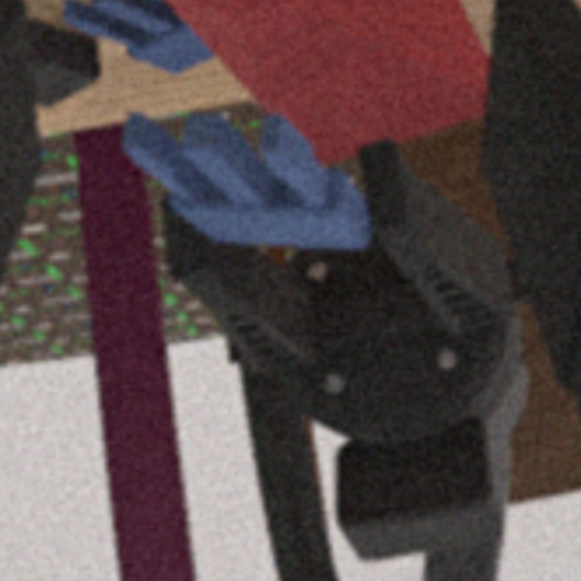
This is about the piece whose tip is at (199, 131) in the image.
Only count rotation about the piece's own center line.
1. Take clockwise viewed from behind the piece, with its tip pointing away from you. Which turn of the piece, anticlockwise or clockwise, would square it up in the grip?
clockwise
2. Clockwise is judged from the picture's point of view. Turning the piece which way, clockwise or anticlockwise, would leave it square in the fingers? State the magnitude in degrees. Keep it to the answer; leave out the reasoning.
16° anticlockwise
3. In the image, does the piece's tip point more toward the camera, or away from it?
toward
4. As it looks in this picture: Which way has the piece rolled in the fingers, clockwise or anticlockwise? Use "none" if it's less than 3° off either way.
clockwise
